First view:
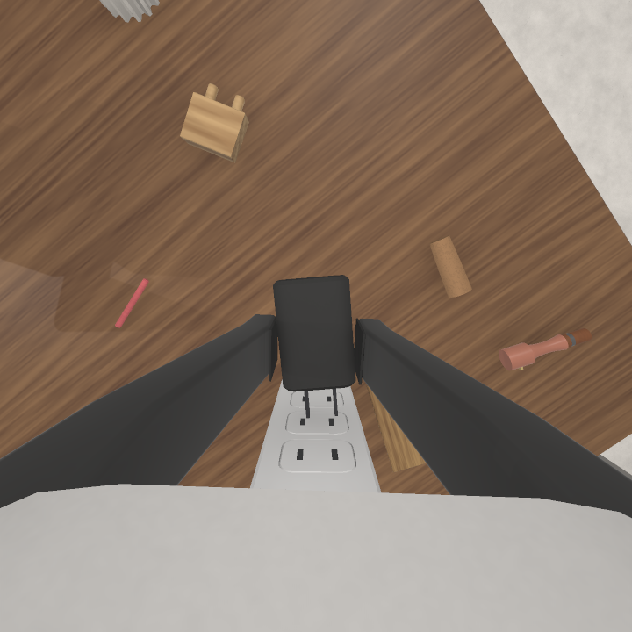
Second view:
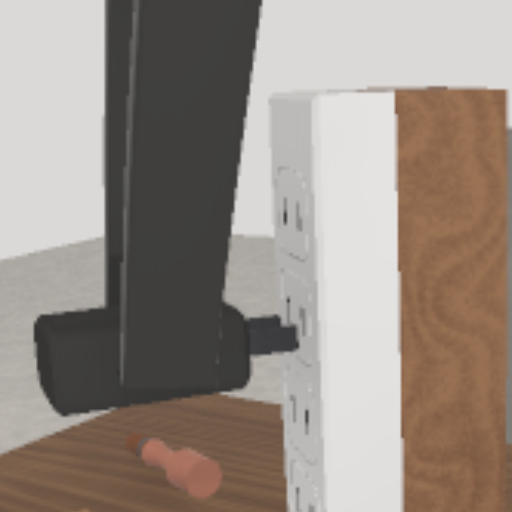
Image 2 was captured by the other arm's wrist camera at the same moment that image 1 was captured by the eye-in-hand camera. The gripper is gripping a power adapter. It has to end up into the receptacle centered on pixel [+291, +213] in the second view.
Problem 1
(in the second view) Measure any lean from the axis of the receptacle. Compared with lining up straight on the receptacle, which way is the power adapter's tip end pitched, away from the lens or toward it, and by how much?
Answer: Away from the lens, 5°

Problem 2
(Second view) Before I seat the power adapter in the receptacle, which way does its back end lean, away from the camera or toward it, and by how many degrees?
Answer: Toward the camera, by 5 degrees.

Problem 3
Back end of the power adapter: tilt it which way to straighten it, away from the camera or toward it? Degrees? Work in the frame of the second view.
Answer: Away from the camera, 5°

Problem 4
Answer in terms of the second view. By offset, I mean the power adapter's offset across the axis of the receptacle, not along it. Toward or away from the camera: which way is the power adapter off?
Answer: Away from the camera

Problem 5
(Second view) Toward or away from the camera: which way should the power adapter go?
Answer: Toward the camera

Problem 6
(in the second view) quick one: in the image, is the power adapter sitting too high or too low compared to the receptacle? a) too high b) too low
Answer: b

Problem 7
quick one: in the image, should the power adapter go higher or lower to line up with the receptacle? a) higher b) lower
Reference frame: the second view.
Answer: a
